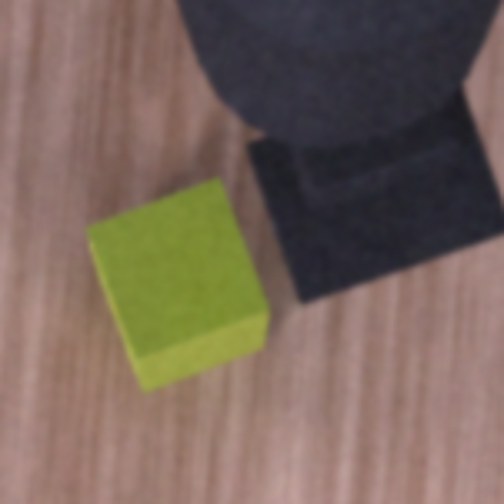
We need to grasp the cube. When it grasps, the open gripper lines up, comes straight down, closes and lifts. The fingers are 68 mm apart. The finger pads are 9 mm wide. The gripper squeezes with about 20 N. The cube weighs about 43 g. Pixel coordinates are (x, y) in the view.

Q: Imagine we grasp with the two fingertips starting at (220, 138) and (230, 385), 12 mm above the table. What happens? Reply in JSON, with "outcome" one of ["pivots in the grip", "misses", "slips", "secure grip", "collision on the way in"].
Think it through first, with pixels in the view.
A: Way in: clear.
The fingers overlap it by 24 mm from their tips.
Width at the pads: 40 mm
Once gripped, the pads press on it about 10° from head-on.
Weight: about 43 g
Center of mass: (179, 290), 14 mm horizontally from the middle of where it's gripped
The pads can hold that.
Answer: {"outcome": "secure grip"}
